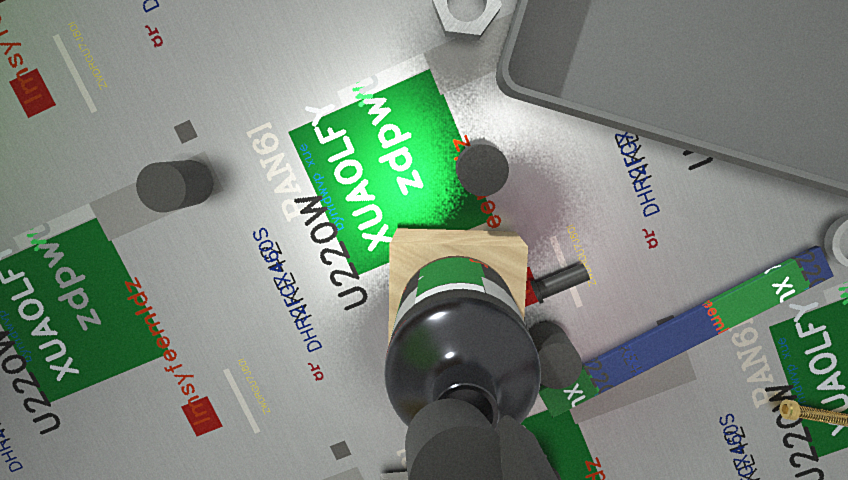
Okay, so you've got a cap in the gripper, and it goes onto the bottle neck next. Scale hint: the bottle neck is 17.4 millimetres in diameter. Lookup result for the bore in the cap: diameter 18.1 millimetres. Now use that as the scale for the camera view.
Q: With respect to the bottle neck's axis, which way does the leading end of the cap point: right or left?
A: Left
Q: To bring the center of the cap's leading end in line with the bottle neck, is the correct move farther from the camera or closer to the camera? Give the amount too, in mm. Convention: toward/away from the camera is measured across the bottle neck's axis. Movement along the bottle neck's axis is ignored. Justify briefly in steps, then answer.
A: Leading end at [449, 443], bottle neck at [465, 415]
Gap along the axis ≈ 11.6 mm
Pushed straight on, it lands at [448, 420]
Its miss has a component of 3.9 px farther from the camera
Scale that way ≈ 3.61 px/mm
Offset = 3.9 / 3.61 = 1.1 mm
=> Closer, 1.1 mm
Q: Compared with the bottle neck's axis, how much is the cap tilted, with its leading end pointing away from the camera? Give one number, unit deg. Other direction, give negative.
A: 15
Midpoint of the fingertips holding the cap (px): [471, 467]
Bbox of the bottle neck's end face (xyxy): [432, 383, 499, 446]
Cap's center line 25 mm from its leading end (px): [462, 477]
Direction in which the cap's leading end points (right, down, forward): [-0.06, 0.10, 0.99]
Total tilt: 17°
